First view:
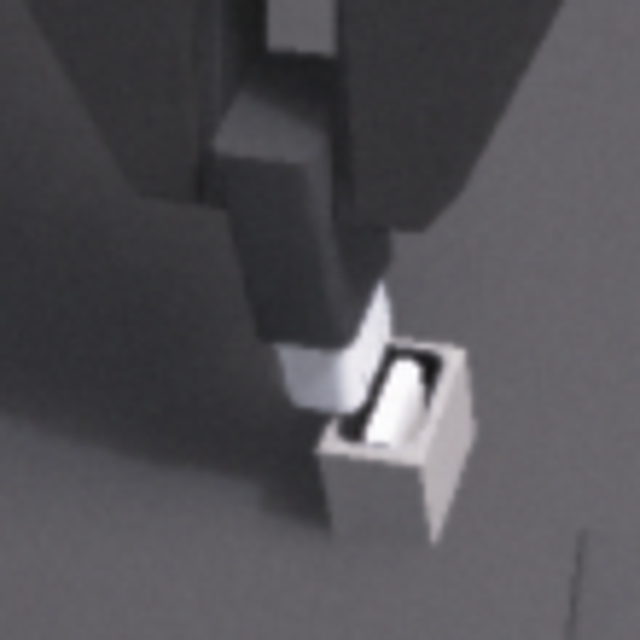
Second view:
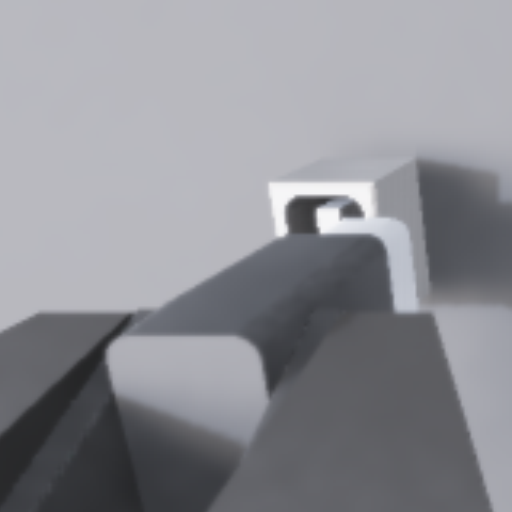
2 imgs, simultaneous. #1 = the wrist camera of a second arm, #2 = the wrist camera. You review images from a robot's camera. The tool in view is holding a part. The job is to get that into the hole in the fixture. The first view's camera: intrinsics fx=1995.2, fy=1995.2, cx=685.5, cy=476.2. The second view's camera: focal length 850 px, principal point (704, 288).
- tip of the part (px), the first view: (341, 363)
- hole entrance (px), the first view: (391, 396)
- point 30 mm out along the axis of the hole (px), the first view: (355, 171)
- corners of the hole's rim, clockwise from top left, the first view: (373, 341), (449, 352), (411, 452), (331, 440)
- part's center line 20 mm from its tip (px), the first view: (310, 217)
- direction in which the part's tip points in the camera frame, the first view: [0.01, 0.65, 0.76]
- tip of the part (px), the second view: (378, 280)
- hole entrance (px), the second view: (331, 260)
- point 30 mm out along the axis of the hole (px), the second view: (159, 386)
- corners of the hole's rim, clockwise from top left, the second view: (280, 194), (362, 194), (379, 323), (302, 323)
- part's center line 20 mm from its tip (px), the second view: (293, 358)
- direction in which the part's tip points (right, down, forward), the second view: [-0.02, -0.32, 0.95]
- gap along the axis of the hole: 2.2 mm
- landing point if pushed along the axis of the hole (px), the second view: (386, 274)
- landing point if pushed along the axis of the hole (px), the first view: (344, 378)

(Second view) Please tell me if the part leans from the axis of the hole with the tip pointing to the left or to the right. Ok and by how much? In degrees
0.8° left

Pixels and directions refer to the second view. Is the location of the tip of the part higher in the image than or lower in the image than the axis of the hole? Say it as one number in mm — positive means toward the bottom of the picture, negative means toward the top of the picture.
1.5

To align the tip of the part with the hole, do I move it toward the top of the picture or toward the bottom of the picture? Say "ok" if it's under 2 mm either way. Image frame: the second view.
ok

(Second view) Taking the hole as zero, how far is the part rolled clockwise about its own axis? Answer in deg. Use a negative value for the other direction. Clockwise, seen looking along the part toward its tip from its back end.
0.0
